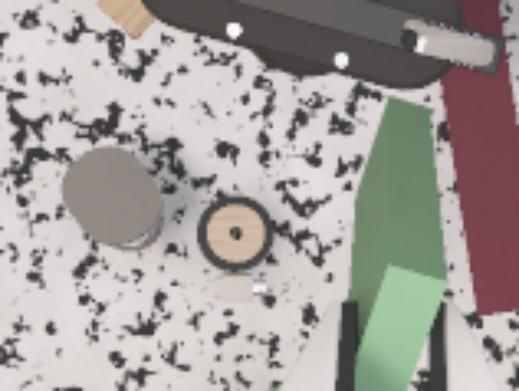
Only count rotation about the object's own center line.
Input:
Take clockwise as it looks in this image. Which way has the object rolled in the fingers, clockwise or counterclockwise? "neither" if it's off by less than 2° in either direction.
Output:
clockwise

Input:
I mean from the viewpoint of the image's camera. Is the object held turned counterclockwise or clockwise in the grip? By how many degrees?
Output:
18° clockwise

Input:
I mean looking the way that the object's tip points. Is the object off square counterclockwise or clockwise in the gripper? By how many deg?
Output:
18° clockwise
